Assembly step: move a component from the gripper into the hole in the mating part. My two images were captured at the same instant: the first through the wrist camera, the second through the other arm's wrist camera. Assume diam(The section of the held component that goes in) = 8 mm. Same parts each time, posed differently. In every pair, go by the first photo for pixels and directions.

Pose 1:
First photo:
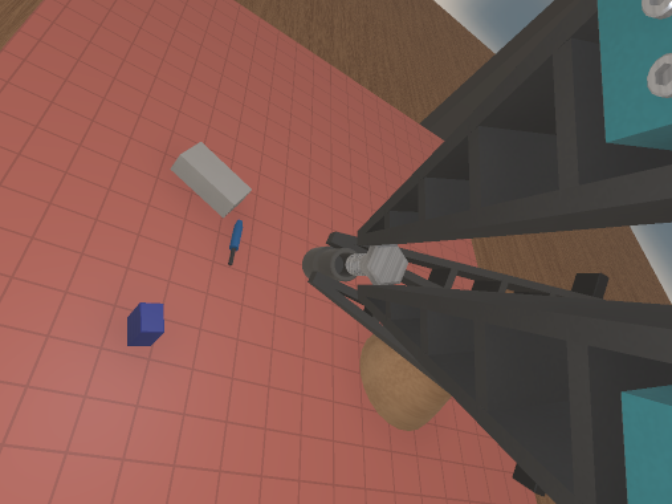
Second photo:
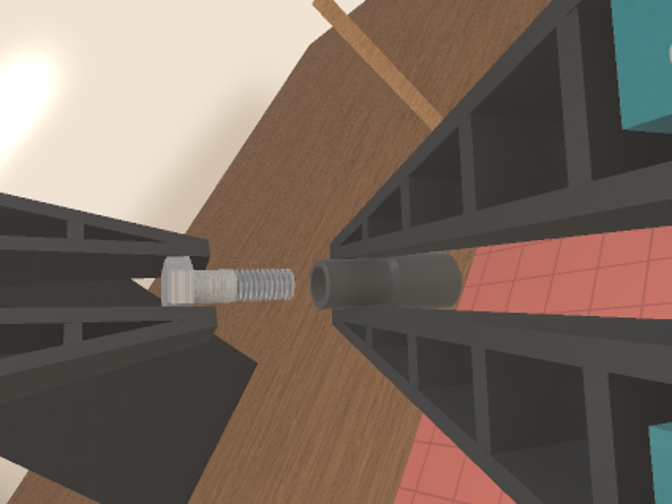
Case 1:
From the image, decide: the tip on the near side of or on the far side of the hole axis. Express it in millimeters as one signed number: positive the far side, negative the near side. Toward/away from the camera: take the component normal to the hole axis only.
0.7
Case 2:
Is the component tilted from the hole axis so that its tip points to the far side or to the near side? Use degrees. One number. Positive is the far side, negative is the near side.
0
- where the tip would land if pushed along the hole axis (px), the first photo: (348, 264)

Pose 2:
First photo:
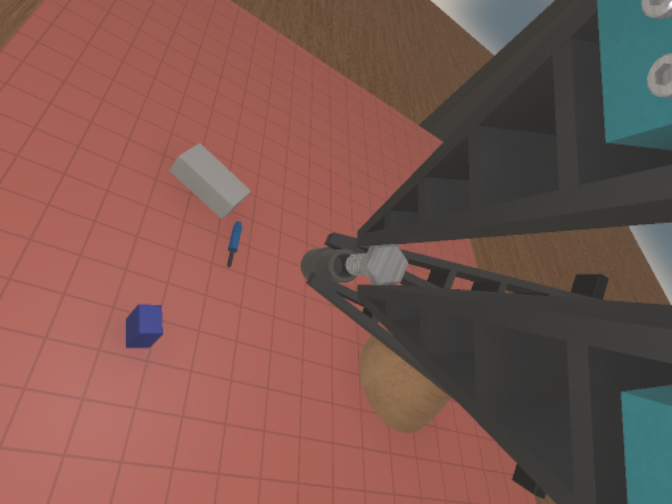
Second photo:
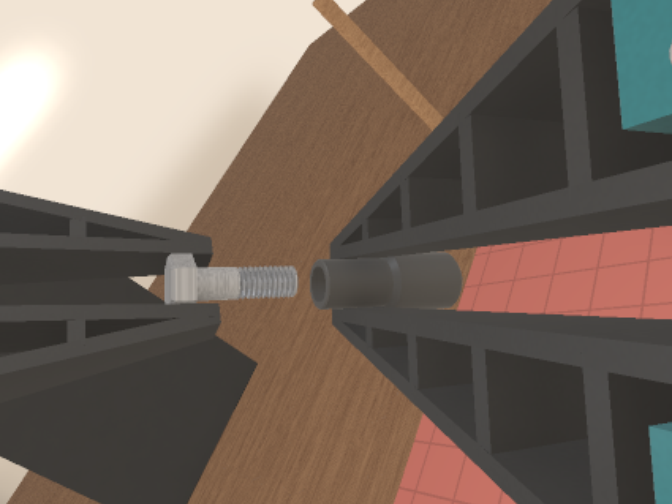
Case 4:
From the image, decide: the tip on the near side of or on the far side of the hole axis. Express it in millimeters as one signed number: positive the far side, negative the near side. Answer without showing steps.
1.4
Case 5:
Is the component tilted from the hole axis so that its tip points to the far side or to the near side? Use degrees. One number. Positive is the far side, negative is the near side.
0
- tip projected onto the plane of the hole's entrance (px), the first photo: (348, 264)
